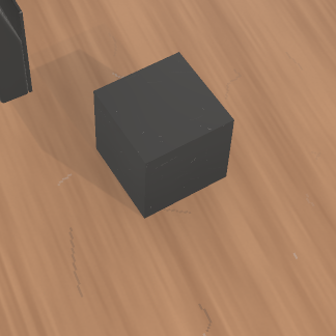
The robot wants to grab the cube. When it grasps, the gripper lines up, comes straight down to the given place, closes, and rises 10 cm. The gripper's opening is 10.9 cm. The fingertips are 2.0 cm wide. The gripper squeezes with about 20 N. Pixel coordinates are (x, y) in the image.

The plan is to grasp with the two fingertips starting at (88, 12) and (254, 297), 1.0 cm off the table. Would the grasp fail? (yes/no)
no
